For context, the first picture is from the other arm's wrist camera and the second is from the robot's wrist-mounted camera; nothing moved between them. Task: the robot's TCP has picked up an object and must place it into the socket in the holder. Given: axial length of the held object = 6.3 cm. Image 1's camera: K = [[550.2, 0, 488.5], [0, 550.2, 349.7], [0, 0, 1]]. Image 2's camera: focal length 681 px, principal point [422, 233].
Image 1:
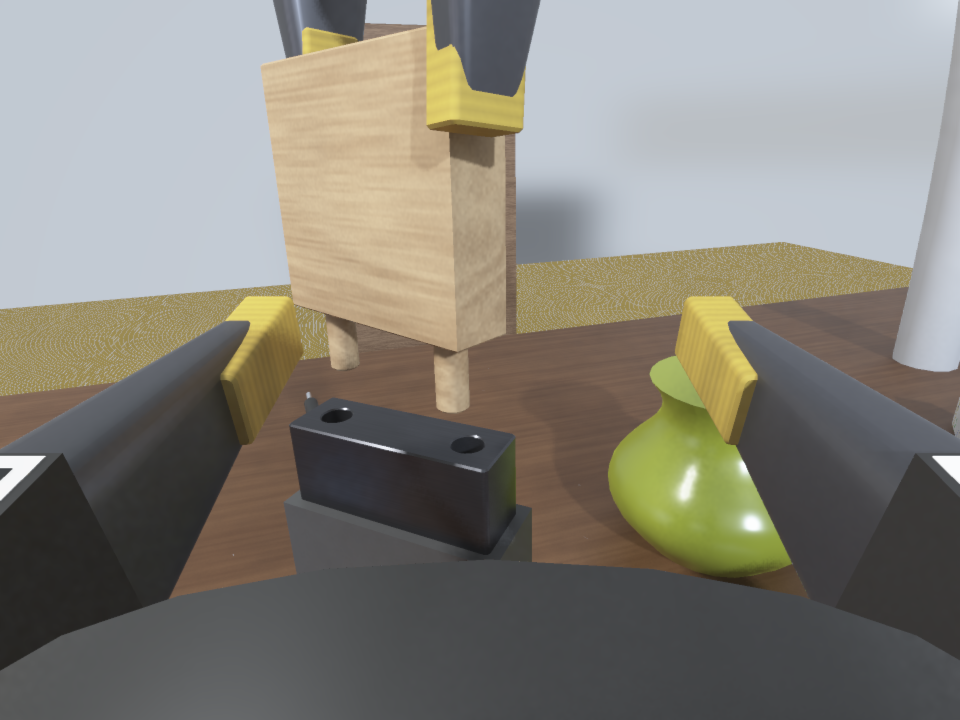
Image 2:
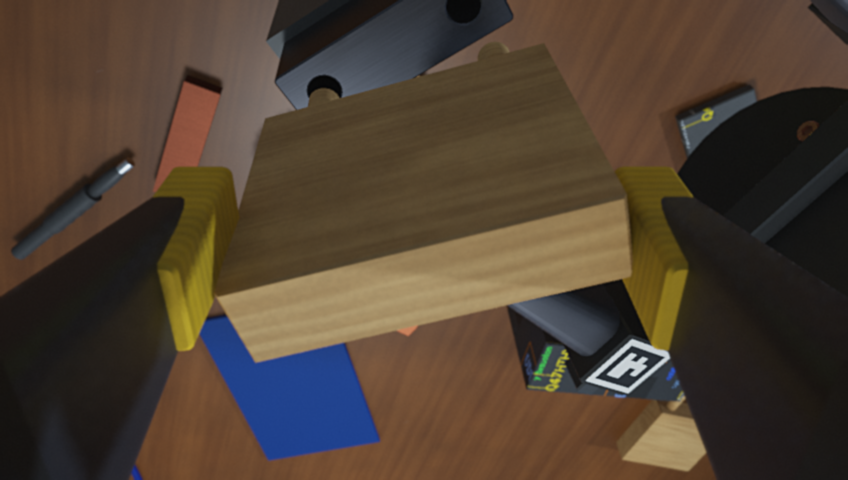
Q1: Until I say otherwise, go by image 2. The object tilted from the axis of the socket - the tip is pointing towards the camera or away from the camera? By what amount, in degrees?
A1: away, 1 degree
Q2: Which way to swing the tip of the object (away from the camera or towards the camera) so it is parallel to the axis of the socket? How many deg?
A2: towards, 1 degree
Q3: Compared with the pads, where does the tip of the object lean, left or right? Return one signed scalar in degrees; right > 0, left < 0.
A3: -3
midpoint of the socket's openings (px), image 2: [391, 50]
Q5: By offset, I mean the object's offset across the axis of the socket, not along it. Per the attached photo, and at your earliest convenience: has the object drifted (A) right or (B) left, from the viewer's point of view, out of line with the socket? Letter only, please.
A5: A
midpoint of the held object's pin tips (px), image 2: [407, 79]
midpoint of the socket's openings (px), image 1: [398, 428]
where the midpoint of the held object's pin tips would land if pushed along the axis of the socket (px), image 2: [405, 55]
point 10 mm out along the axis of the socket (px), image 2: [393, 70]
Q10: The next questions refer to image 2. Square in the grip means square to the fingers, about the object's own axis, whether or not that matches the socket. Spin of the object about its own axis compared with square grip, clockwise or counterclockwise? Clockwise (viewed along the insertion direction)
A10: counterclockwise
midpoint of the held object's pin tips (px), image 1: [394, 385]
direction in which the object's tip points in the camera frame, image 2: [-0.05, -0.59, 0.81]
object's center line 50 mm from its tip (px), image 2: [421, 226]
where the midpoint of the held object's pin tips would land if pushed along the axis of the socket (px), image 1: [399, 435]
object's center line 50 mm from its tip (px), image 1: [374, 129]
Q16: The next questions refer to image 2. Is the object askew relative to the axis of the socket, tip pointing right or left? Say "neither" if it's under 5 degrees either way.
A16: neither
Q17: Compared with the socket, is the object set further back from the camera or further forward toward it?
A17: Further back
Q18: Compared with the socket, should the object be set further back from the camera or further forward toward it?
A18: Further forward
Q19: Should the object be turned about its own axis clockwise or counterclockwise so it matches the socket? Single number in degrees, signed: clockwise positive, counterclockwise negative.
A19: -16
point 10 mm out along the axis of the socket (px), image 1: [394, 387]
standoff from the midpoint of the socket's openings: 11.9 mm
